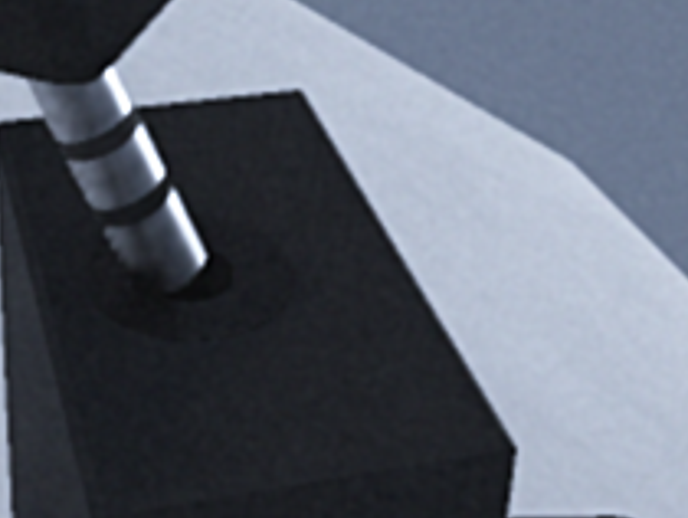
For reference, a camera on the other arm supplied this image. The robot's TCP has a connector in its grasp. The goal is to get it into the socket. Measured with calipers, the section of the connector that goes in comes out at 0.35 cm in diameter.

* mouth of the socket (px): [190, 275]
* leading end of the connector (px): [171, 276]
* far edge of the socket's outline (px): [190, 248]
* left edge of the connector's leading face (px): [146, 285]
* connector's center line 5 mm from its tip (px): [127, 187]
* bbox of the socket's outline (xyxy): [144, 248, 235, 302]
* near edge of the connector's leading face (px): [171, 293]
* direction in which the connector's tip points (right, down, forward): [0.37, 0.83, 0.42]
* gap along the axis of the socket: 0.6 mm
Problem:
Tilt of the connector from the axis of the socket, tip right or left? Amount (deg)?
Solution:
right, 23°
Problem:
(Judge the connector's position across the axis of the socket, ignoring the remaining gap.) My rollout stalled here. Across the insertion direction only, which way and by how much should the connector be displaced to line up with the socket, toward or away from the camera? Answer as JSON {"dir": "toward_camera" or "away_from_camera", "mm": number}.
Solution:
{"dir": "away_from_camera", "mm": 0.9}
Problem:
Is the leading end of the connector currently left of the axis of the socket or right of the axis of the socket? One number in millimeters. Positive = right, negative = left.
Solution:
-0.8
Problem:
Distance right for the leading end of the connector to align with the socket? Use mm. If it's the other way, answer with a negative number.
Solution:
0.8
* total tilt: 23°
